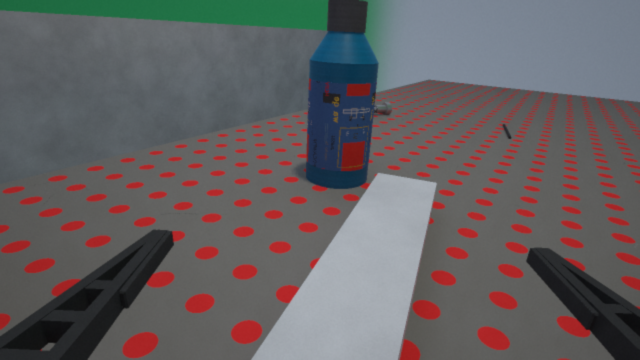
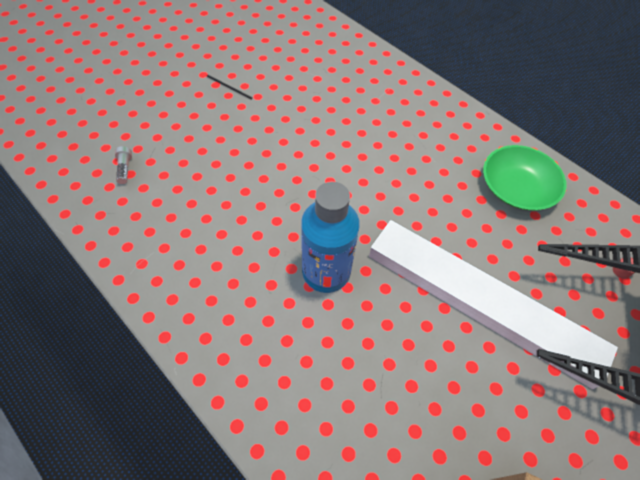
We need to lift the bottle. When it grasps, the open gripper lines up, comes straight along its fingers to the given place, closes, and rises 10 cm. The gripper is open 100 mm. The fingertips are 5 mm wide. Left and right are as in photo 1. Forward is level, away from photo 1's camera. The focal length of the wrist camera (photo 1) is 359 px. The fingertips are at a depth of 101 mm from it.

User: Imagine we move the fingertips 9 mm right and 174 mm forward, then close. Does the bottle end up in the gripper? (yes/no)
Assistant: no

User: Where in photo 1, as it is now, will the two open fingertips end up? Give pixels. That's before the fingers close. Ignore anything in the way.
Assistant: (275, 112) and (412, 119)
